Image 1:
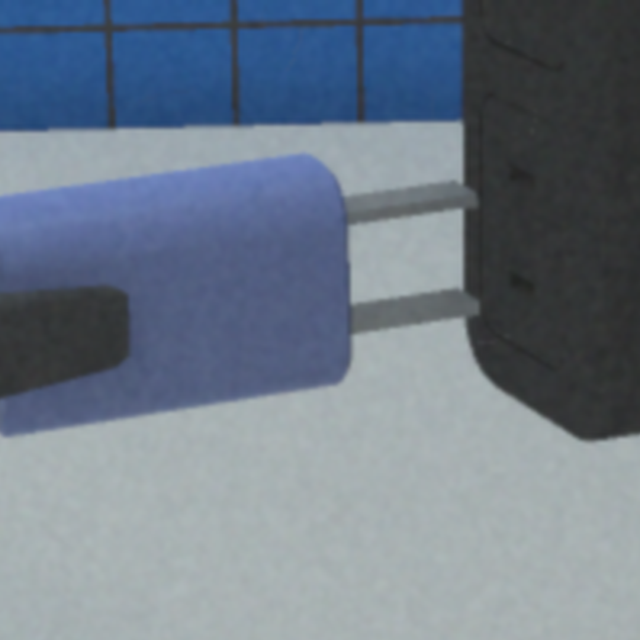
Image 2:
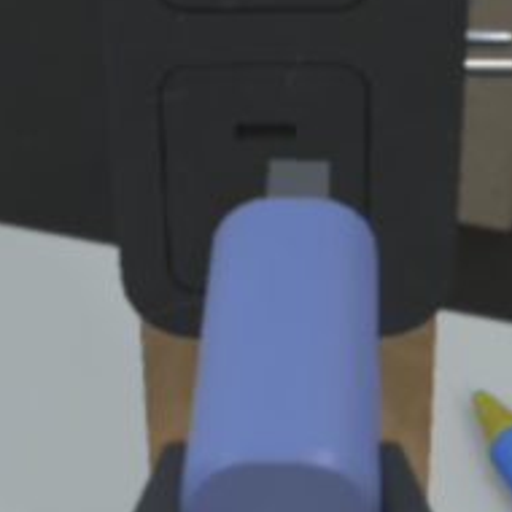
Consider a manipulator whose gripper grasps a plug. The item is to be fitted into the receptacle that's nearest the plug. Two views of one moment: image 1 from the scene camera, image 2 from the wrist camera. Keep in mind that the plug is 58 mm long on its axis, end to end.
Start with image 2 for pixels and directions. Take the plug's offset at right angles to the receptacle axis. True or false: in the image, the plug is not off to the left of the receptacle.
True
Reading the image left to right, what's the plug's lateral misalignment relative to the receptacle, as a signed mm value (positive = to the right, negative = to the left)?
+3.7 mm
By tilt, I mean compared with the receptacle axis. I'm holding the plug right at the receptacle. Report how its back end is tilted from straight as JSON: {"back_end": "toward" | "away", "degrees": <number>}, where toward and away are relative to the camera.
{"back_end": "away", "degrees": 2}
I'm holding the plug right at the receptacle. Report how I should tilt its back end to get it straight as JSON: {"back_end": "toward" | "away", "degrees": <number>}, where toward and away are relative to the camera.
{"back_end": "toward", "degrees": 2}
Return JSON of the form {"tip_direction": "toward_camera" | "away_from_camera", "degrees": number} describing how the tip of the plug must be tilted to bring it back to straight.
{"tip_direction": "away_from_camera", "degrees": 2}
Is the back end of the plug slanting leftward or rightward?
It slants leftward.
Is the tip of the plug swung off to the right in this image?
Yes.
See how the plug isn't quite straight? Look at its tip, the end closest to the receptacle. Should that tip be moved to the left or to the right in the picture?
Left
